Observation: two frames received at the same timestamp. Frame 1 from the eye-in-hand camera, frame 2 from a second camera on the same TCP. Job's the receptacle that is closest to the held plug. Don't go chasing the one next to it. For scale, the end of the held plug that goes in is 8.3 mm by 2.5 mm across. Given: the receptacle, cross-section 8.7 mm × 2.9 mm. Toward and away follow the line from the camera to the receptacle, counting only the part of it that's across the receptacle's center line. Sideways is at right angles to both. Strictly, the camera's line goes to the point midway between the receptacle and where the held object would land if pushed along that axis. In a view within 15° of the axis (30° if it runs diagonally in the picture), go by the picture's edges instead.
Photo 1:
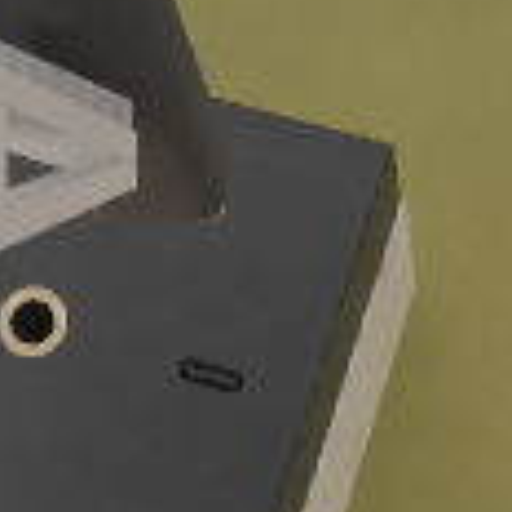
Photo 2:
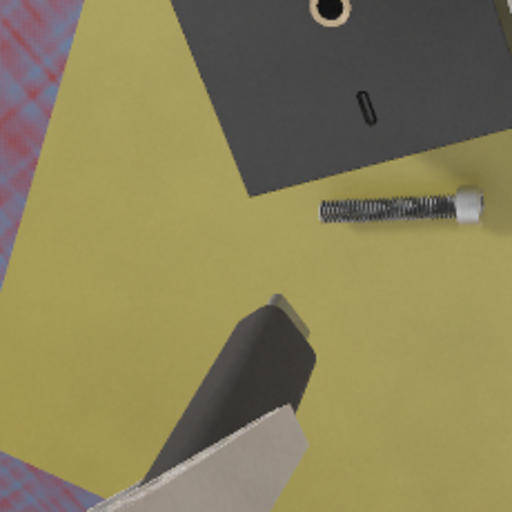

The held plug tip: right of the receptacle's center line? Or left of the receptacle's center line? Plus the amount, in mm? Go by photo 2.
7 mm right
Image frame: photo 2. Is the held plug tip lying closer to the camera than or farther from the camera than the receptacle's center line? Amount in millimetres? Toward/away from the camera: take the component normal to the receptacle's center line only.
4 mm farther
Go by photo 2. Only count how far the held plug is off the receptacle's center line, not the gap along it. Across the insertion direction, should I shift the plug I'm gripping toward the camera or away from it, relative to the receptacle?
I should shift it toward the camera.
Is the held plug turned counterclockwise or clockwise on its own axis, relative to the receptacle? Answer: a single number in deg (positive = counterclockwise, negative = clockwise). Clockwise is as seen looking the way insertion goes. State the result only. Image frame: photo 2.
17
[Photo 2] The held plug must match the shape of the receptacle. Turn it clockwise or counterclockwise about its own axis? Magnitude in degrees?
17° clockwise
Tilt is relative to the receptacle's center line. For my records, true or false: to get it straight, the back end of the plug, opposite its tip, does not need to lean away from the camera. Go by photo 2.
False
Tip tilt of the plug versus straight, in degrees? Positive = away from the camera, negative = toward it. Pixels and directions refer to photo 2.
+4°
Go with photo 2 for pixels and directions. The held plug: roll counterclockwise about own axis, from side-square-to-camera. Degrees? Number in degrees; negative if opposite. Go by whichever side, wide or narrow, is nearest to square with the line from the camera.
-29
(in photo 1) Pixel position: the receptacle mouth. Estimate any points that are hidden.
(210, 375)
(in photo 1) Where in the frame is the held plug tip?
(176, 209)
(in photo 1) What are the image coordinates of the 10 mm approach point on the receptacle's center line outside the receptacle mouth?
(197, 358)
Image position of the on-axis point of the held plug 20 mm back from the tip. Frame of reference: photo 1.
(126, 108)
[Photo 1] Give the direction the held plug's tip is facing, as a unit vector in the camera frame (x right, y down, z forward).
[0.16, 0.20, 0.97]
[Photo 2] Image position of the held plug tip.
(290, 316)
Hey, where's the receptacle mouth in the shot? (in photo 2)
(366, 108)
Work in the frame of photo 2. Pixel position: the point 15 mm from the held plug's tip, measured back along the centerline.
(259, 377)
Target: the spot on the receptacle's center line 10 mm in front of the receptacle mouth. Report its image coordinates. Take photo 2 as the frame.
(356, 124)
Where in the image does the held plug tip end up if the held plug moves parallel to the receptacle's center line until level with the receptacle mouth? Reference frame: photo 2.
(386, 137)
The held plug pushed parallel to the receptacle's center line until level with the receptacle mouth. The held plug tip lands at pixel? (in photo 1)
(273, 377)
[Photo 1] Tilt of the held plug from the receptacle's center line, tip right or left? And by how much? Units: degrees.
1° right
